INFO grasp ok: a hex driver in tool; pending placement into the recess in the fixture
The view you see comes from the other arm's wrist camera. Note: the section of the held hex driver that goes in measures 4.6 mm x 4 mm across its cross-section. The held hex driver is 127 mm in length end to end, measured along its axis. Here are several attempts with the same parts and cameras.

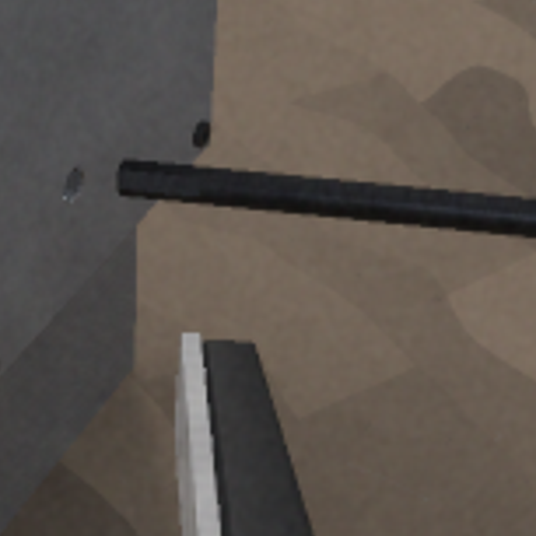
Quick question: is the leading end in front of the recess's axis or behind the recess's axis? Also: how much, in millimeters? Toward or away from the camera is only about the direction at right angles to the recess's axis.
Behind, 1 mm
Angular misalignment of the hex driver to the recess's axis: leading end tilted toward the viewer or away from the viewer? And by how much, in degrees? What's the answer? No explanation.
Toward, 14°
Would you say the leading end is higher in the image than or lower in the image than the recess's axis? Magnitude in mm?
Higher, 3 mm
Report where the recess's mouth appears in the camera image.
(73, 184)
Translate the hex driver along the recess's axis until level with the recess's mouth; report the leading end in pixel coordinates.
(81, 165)

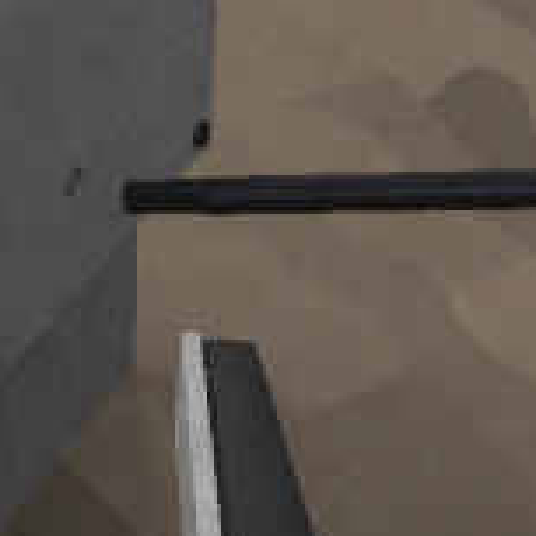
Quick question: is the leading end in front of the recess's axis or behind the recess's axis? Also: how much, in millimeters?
Behind, 1 mm
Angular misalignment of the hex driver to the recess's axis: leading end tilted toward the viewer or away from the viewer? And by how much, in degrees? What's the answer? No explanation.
Toward, 13°
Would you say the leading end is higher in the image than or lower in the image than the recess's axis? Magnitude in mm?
0 mm
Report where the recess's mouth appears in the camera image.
(73, 184)
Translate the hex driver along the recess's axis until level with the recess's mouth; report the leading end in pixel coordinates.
(79, 182)

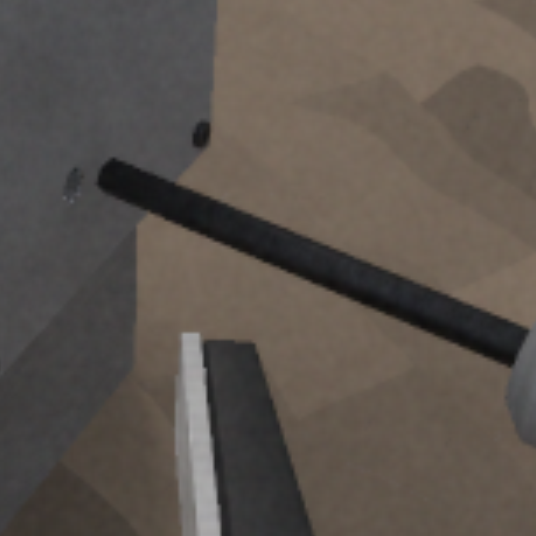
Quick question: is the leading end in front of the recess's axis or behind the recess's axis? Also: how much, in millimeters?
Behind, 3 mm
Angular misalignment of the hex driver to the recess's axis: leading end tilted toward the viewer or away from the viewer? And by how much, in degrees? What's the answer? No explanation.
Away, 5°
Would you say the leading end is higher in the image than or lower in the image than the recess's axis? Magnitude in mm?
Higher, 2 mm
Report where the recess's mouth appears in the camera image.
(73, 184)
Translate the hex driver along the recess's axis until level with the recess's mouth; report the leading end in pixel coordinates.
(88, 168)

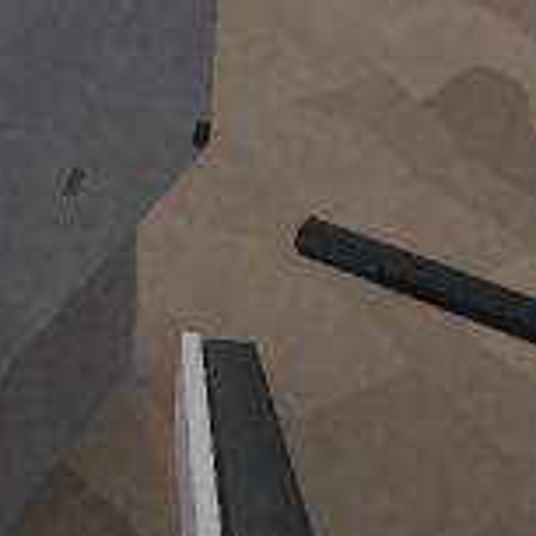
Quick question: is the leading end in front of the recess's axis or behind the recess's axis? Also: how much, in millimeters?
In front, 3 mm
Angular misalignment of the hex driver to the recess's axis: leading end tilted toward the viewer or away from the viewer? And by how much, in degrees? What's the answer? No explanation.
Away, 4°
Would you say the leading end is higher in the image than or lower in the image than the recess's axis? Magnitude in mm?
Higher, 3 mm
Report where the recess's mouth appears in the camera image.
(73, 184)
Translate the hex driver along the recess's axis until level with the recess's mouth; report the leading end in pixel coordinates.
(71, 161)

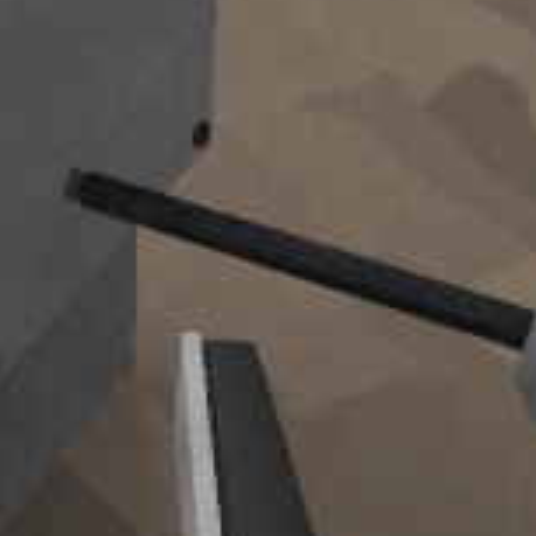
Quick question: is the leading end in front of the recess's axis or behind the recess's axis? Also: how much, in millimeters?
0 mm
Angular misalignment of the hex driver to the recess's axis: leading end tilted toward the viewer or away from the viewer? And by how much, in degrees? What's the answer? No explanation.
0°
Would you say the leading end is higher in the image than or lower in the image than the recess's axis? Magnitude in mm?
0 mm
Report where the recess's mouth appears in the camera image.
(73, 184)
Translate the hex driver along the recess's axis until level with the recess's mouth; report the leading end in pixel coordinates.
(73, 184)

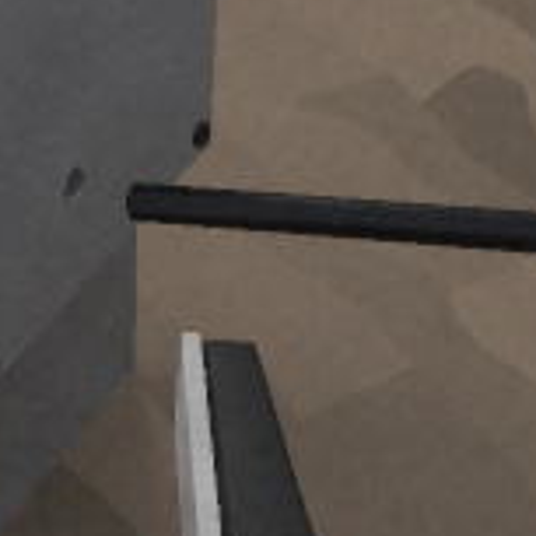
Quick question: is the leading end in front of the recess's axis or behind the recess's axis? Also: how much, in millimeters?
In front, 1 mm
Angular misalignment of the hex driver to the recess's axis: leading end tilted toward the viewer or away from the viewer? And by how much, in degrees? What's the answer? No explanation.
Toward, 4°
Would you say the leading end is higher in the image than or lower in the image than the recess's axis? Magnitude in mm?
0 mm
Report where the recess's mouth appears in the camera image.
(73, 184)
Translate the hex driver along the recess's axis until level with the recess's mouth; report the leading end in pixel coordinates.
(69, 181)

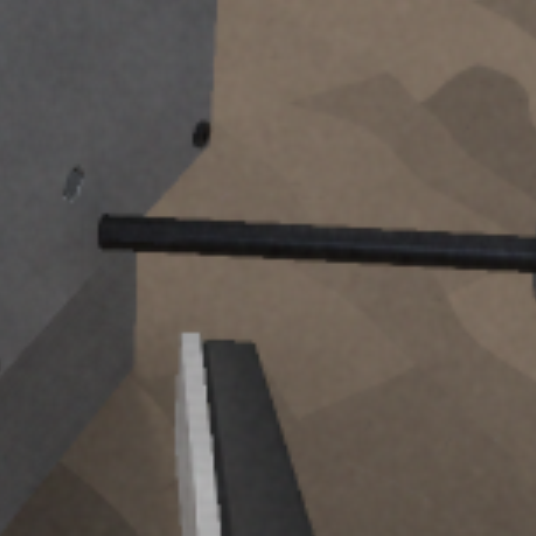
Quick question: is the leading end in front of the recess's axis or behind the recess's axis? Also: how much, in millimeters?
Behind, 10 mm
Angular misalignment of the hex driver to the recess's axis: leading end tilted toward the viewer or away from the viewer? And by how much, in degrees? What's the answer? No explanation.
Toward, 17°
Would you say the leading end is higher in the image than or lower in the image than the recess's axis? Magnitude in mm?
Lower, 5 mm
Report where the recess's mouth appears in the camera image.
(73, 184)
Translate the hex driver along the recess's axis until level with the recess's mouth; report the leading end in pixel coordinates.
(92, 229)
